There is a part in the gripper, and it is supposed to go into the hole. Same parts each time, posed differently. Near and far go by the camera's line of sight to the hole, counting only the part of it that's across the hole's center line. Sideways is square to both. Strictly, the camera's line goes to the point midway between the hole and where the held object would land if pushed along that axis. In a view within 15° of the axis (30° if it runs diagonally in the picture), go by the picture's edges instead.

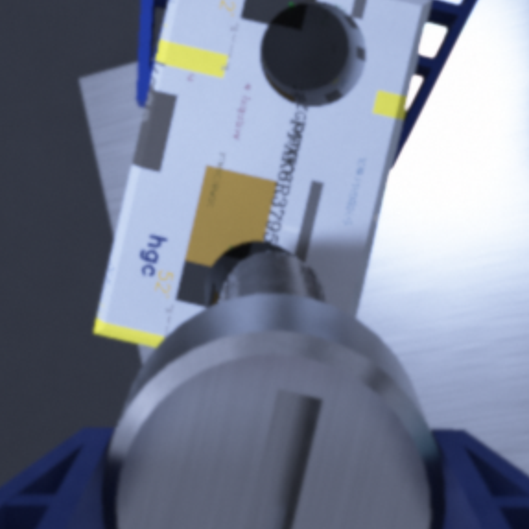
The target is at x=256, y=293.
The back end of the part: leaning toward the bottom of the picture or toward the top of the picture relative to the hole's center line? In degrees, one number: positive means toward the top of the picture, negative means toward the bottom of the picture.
0
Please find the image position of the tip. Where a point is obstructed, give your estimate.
x=272, y=302
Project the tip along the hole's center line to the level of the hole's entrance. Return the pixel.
x=272, y=289
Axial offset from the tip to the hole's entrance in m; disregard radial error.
Can't tell exactly from nearly end-on: probably 0.000 to 0.015 m. A look from the side would settle it.

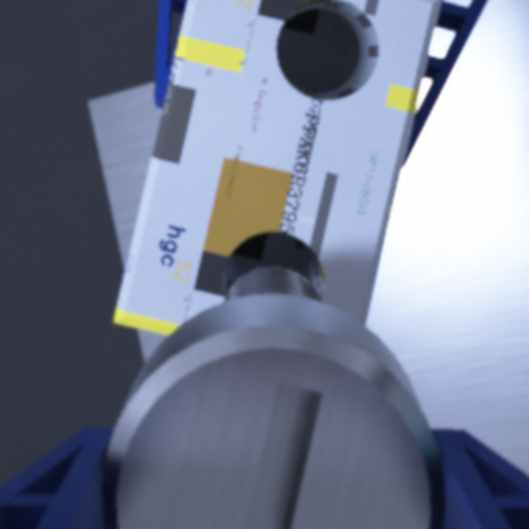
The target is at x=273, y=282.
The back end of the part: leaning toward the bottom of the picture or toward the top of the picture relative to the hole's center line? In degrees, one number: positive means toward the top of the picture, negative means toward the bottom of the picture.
0
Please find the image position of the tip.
x=272, y=317
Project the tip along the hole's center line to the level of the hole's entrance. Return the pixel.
x=272, y=299
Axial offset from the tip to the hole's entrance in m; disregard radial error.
Can't tell exactly from nearly end-on: probably 0.000 to 0.020 m. A look from the side would settle it.

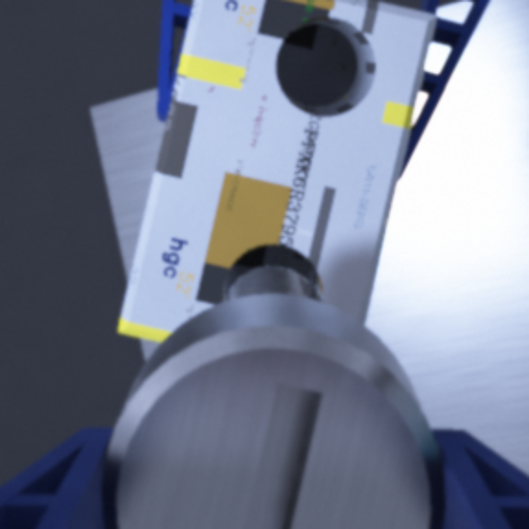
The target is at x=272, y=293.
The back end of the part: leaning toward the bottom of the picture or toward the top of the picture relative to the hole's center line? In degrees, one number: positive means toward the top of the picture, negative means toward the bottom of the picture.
0
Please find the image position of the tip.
x=272, y=317
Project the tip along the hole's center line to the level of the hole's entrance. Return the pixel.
x=272, y=292
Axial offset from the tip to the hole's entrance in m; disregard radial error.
Can't tell exactly from nearly end-on: probably 0.002 to 0.027 m. A look from the side would settle it.

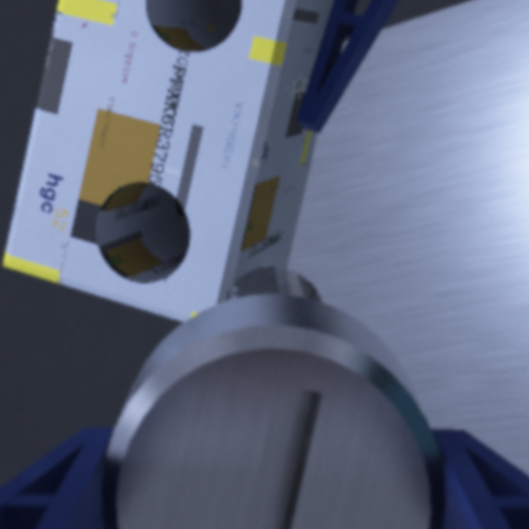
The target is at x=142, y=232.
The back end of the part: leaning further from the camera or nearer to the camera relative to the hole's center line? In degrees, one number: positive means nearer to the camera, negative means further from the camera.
13
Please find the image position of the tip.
x=272, y=317
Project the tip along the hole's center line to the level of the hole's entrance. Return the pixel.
x=285, y=306
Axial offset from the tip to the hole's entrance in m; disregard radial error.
0.010 m

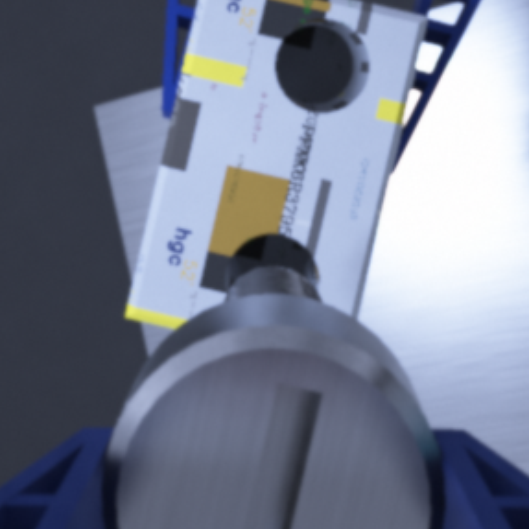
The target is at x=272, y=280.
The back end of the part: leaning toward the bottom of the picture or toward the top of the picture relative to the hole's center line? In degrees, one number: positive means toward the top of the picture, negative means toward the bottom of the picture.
0
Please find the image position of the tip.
x=272, y=317
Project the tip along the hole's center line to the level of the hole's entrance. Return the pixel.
x=272, y=280
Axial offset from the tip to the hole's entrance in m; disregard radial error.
Can't tell exactly from nearly end-on: probably 0.014 to 0.040 m. A look from the side would settle it.

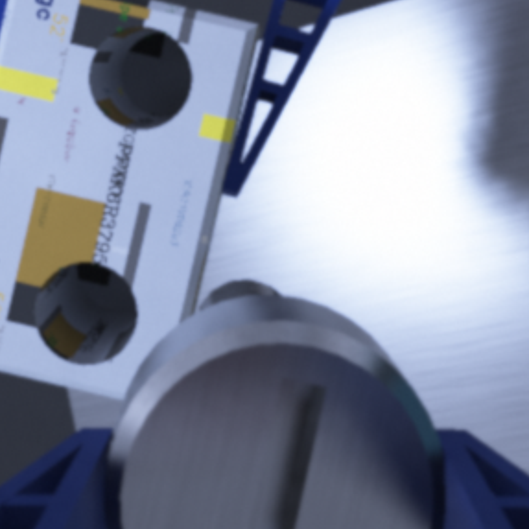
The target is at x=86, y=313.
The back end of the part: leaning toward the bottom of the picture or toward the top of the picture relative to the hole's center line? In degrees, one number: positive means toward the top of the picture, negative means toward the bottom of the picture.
2
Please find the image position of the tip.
x=244, y=330
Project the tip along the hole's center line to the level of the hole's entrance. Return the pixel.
x=246, y=315
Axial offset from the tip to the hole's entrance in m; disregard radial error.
0.013 m

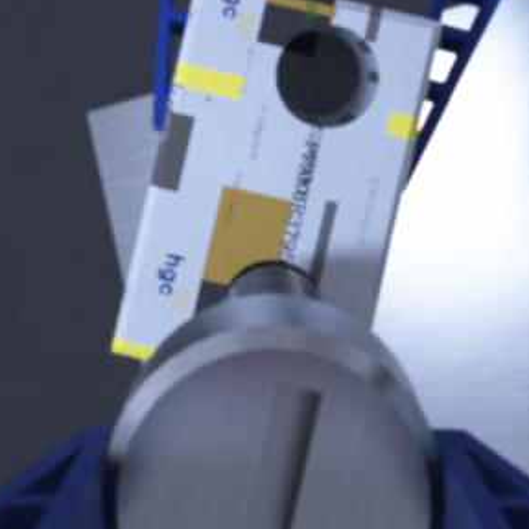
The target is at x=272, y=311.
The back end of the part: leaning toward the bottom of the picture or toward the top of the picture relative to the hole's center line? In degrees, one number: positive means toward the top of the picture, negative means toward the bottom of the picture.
0
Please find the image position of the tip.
x=272, y=317
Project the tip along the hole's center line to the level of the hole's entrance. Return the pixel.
x=272, y=302
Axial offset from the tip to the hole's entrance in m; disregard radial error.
Can't tell exactly from nearly end-on: probably 0.000 to 0.018 m. A look from the side would settle it.

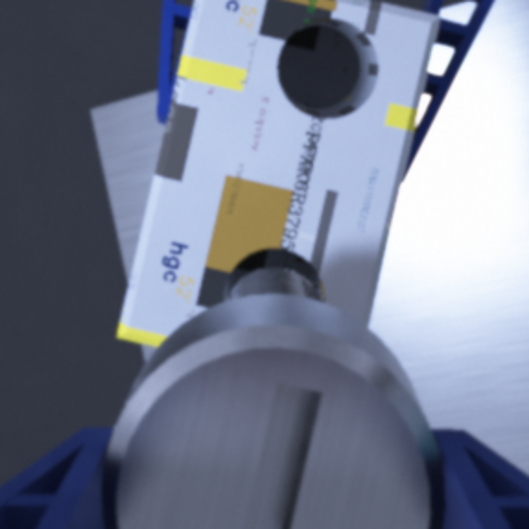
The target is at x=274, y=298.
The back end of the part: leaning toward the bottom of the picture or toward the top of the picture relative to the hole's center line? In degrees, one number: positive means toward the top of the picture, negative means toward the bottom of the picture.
0
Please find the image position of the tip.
x=274, y=318
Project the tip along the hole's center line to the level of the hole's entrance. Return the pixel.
x=274, y=297
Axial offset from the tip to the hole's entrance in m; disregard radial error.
Can't tell exactly from nearly end-on: probably 0.000 to 0.024 m. A look from the side would settle it.
